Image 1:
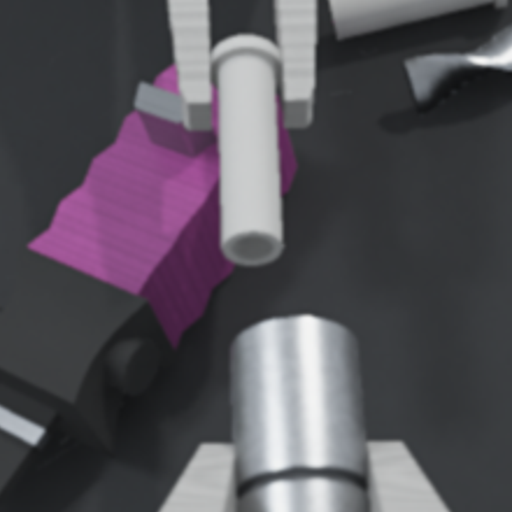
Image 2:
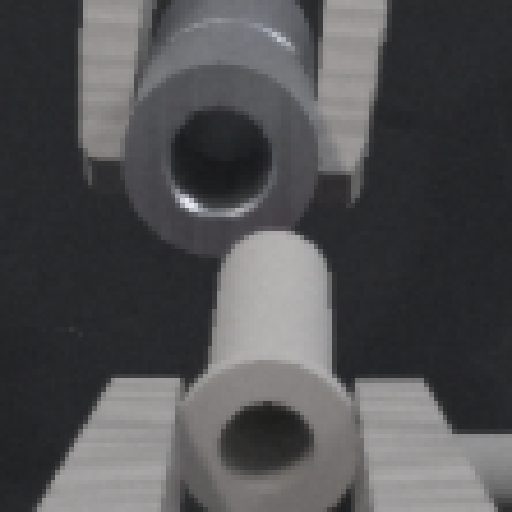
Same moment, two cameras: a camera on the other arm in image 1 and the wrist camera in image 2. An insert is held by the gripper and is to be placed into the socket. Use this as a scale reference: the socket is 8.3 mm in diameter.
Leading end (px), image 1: [252, 248]
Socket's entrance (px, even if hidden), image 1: [293, 350]
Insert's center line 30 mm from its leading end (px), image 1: [246, 78]
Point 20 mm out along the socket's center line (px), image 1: [286, 217]
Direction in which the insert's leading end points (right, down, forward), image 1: [0.04, 0.91, -0.42]
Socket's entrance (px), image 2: [220, 161]
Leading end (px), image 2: [274, 283]
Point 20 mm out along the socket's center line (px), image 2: [212, 225]
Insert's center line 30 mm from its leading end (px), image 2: [267, 429]
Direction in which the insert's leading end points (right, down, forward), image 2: [0.03, -0.33, 0.94]
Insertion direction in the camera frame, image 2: [0.02, -0.32, 0.95]
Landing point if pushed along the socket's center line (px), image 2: [275, 219]
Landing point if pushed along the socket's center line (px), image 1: [257, 368]
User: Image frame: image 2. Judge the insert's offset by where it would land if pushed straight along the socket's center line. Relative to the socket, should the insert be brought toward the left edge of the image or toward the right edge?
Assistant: It should be brought toward the left edge.
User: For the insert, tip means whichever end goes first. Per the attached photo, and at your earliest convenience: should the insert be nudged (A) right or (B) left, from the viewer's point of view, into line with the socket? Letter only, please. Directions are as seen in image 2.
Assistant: B
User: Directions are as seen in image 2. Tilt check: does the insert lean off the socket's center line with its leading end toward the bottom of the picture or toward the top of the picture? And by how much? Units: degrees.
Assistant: Up, 1°
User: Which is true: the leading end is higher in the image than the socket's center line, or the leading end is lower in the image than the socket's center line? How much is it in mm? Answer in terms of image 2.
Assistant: Lower, 4.8 mm
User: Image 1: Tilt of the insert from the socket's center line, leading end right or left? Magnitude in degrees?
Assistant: 0°
